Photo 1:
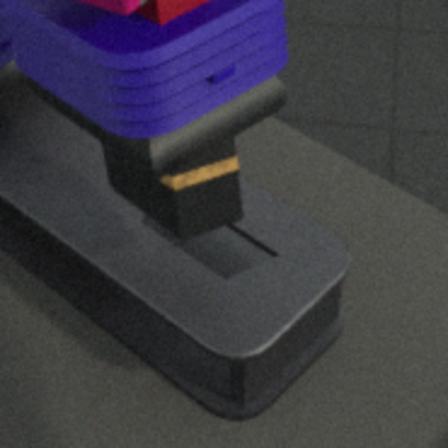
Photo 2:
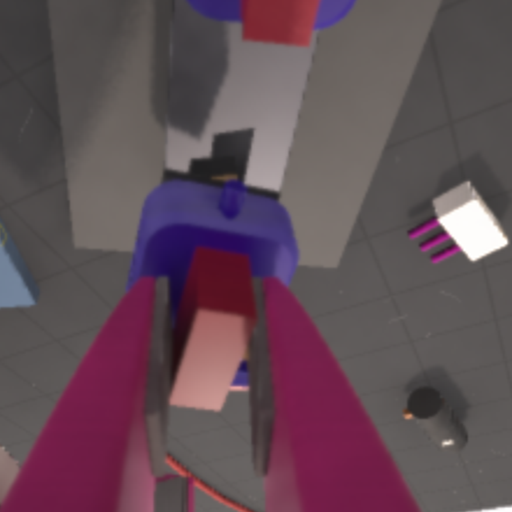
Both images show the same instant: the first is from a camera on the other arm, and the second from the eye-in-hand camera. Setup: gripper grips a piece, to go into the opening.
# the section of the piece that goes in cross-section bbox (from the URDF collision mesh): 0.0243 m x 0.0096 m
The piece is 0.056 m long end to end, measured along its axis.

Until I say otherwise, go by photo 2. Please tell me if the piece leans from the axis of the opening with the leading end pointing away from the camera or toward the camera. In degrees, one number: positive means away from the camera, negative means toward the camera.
+9
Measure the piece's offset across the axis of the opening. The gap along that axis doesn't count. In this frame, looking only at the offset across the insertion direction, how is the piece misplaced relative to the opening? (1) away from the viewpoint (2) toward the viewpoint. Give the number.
2
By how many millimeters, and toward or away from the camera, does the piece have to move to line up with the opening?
1 mm away from the camera.
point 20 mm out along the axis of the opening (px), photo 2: [229, 219]
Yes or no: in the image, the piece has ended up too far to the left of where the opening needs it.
Yes
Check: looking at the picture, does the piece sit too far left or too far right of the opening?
Too far left
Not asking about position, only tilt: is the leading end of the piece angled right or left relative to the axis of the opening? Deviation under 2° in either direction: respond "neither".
left
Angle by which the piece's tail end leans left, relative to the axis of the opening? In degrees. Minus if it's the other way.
-3
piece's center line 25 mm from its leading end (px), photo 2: [204, 256]
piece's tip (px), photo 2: [201, 194]
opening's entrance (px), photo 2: [228, 166]
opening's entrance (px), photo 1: [202, 233]
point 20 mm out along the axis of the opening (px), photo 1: [200, 146]
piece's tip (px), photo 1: [169, 201]
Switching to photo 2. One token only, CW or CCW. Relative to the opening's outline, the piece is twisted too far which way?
CW
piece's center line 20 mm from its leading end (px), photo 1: [152, 95]
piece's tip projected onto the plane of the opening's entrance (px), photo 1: [171, 254]
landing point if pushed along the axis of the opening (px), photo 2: [202, 162]
